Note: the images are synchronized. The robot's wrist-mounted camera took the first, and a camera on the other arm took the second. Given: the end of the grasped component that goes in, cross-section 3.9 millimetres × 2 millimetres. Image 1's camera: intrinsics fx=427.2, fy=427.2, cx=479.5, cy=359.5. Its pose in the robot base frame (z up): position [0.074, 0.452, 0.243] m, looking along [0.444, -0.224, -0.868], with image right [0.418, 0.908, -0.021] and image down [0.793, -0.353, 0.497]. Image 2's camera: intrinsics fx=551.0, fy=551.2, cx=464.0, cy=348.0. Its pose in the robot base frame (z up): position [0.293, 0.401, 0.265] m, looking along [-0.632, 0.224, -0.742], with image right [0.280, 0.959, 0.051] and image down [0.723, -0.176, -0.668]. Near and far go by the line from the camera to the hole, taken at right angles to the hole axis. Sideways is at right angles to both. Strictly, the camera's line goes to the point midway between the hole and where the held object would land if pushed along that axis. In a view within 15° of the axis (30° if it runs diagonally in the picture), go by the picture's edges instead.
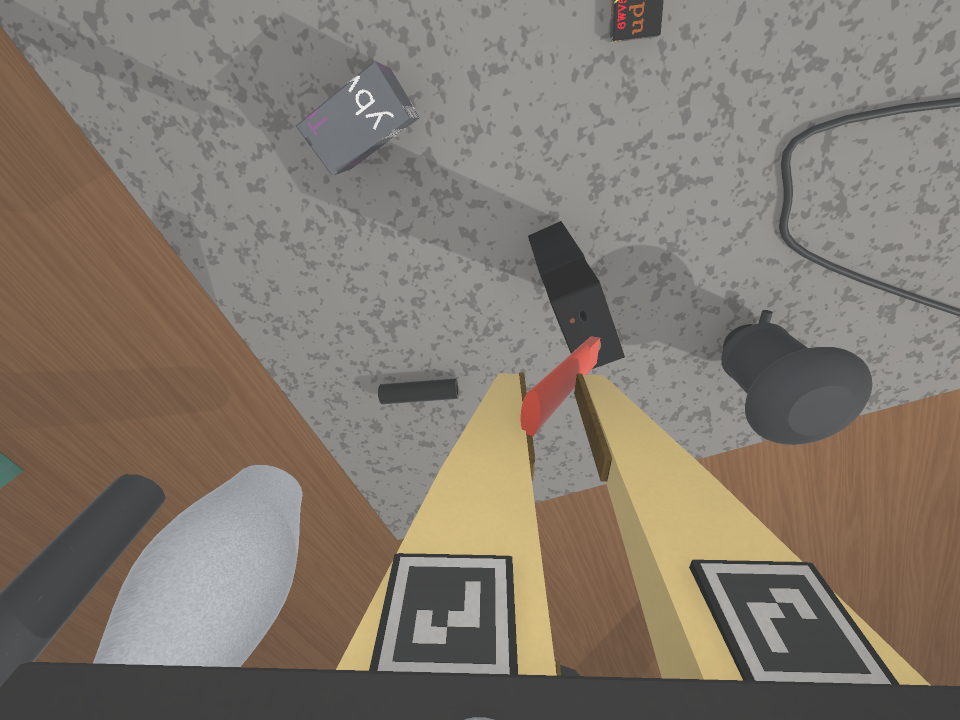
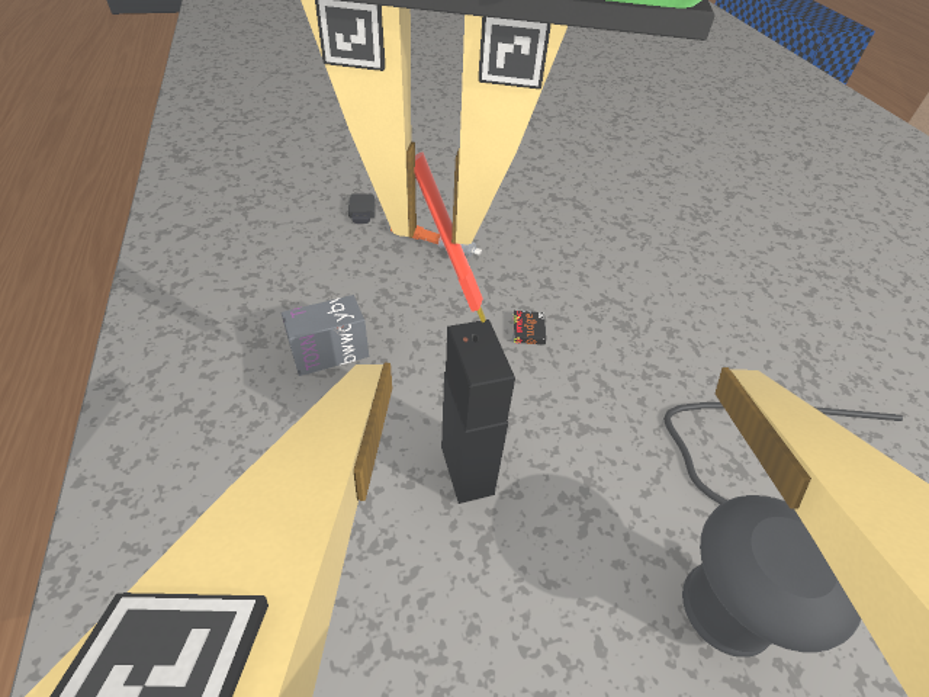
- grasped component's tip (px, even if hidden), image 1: (598, 344)
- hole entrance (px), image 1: (583, 315)
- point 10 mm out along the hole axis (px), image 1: (588, 327)
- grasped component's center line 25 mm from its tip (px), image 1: (580, 363)
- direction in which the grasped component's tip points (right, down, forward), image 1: [0.45, -0.25, 0.85]
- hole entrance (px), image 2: (475, 338)
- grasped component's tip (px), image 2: (483, 320)
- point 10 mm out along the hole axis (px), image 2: (476, 321)
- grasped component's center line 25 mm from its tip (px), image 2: (460, 265)
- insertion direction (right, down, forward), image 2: [-0.05, 0.67, 0.74]
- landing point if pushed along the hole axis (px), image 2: (481, 346)
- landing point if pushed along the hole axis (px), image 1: (589, 326)
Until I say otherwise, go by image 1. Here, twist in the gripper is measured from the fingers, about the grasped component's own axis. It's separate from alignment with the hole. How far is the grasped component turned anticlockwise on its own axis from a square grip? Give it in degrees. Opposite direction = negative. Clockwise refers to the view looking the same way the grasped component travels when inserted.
-3
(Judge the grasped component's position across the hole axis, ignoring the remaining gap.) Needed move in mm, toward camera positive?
5 mm
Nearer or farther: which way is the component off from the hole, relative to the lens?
Farther
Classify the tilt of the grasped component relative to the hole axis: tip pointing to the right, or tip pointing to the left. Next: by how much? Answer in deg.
16° right
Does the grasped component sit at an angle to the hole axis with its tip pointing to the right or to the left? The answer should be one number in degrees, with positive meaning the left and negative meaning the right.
-16
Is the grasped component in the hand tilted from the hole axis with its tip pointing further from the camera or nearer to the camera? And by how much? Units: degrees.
24° further
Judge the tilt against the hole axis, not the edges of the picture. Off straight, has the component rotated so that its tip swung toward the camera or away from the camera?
Away from the camera
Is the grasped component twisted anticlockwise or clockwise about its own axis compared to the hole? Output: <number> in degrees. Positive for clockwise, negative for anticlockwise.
25
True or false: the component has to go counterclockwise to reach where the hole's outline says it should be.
True.
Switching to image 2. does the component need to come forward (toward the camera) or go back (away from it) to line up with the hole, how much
back, 4 mm
